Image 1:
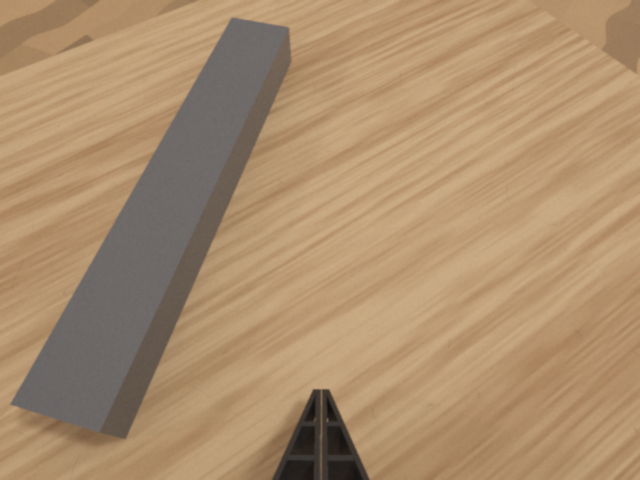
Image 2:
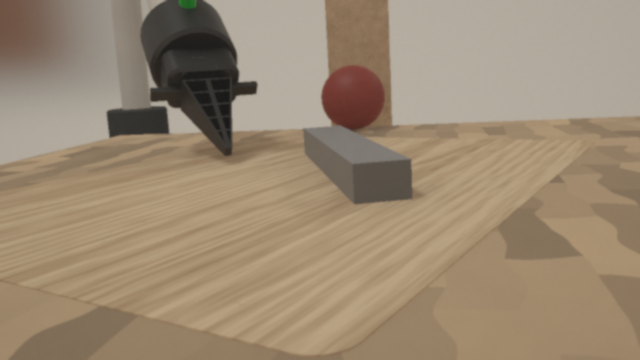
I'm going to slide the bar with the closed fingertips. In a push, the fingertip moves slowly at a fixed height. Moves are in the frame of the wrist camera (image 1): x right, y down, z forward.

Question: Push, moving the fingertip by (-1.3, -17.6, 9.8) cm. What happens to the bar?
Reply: It slides along with almost no turn.
